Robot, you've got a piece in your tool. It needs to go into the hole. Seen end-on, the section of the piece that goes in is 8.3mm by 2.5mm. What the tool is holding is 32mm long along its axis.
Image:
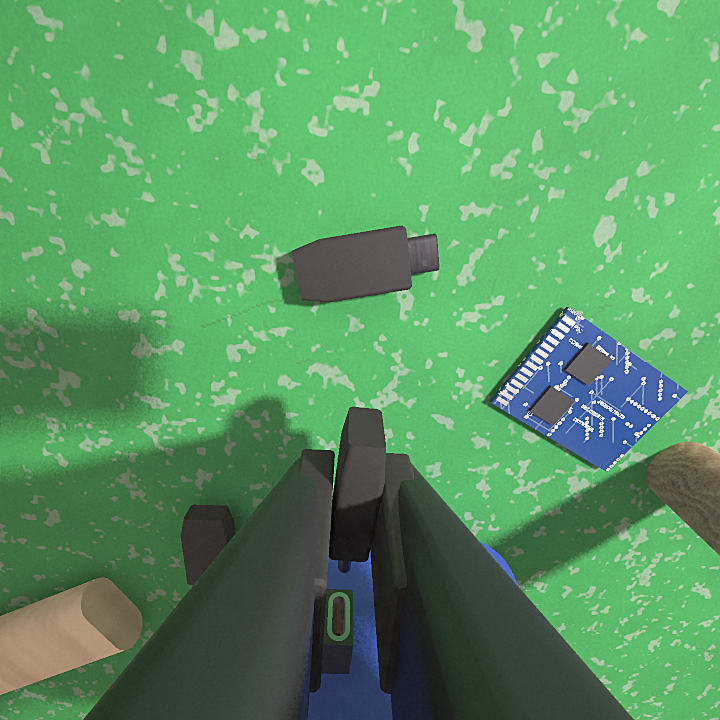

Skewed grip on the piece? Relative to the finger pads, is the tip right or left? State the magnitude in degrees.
Left, 3.1 deg
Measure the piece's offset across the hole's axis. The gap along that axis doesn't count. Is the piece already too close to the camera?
No
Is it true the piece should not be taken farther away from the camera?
Yes
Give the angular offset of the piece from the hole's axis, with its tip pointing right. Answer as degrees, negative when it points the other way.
-2.6
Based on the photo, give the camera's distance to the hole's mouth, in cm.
9.7 cm
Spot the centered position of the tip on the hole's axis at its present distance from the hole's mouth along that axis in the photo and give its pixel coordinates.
[344, 559]
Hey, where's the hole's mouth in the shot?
[338, 615]
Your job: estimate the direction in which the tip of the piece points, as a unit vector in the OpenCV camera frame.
[-0.13, 0.90, 0.42]
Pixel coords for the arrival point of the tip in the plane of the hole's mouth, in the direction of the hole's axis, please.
[338, 610]
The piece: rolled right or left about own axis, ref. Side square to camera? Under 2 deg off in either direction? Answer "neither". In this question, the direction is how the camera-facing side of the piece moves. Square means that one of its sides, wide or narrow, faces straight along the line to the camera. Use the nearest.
Right
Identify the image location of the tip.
[344, 554]
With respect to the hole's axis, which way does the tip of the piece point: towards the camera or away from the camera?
Away
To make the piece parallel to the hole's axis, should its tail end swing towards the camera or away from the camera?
Away
